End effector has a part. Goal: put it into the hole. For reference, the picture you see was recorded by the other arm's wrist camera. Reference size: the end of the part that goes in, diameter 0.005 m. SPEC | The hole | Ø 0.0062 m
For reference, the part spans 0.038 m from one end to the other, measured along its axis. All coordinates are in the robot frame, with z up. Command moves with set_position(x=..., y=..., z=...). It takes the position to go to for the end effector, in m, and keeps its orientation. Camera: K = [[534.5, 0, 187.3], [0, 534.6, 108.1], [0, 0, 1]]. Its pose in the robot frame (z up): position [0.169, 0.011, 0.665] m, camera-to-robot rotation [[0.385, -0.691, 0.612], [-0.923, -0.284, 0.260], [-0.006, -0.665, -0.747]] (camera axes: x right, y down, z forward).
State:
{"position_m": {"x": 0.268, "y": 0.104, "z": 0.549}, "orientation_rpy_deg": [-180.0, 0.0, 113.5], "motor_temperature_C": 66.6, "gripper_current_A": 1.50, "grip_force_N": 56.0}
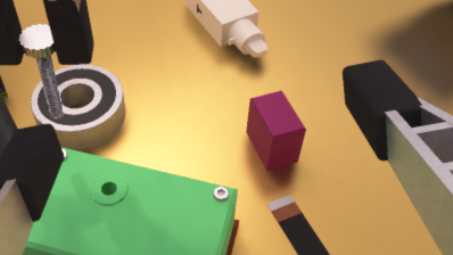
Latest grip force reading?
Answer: 56.0 N
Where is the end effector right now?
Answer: {"x": 0.268, "y": 0.104, "z": 0.549}
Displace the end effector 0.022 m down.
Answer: set_position(x=0.268, y=0.104, z=0.527)
